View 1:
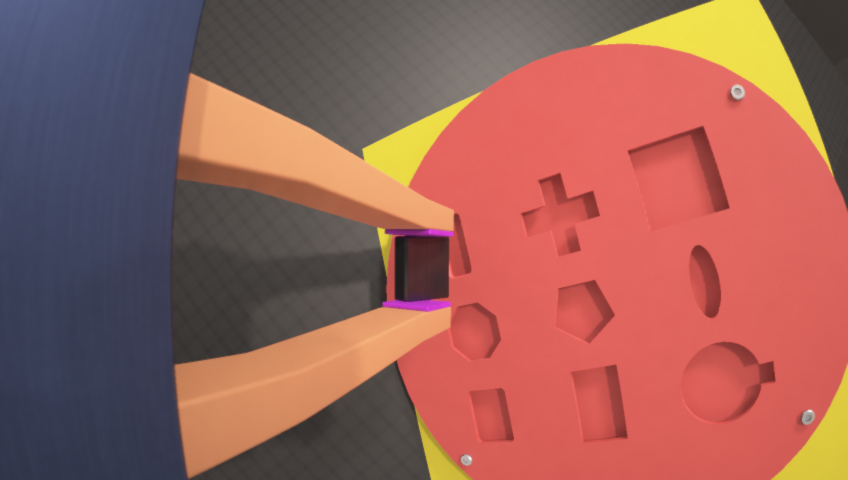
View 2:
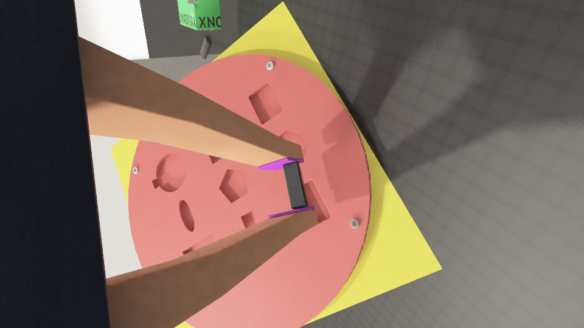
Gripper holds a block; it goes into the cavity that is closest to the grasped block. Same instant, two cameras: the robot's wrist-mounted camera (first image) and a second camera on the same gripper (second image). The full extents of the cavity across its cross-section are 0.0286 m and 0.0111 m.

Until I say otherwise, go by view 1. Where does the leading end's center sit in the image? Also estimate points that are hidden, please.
(443, 266)
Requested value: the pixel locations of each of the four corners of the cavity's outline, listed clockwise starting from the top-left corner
(438, 220), (457, 213), (471, 272), (450, 277)
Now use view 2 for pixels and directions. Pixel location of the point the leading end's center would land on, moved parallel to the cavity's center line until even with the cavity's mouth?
(306, 189)
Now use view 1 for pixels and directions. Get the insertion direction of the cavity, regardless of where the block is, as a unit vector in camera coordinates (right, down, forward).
[0.56, 0.01, 0.83]
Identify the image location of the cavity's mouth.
(454, 245)
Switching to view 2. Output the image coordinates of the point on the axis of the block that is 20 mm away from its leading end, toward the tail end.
(295, 185)
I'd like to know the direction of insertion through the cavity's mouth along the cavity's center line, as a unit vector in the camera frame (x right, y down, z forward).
[0.41, 0.08, 0.91]
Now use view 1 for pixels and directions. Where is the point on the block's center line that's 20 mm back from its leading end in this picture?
(406, 268)
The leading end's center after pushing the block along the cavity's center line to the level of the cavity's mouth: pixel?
(460, 265)
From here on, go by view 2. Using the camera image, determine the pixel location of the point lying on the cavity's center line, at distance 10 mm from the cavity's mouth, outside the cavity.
(309, 201)
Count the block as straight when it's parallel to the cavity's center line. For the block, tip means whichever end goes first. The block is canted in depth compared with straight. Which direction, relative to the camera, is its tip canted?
Away from the camera
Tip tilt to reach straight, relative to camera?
18° toward the camera.
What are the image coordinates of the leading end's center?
(298, 188)
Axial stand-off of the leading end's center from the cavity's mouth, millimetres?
15.2 mm
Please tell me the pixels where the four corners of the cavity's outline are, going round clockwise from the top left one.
(298, 186), (311, 179), (330, 216), (316, 223)
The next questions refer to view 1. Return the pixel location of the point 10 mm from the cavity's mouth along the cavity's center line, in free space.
(443, 245)
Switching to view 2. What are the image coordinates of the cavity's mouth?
(314, 201)
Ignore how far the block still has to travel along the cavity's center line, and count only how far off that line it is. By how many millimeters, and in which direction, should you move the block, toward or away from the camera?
5.4 mm toward the camera
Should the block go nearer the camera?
Yes
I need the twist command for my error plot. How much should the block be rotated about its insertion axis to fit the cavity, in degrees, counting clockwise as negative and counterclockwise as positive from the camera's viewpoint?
15°
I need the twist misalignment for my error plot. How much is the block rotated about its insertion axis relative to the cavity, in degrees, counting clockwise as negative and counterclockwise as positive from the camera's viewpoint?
-15°
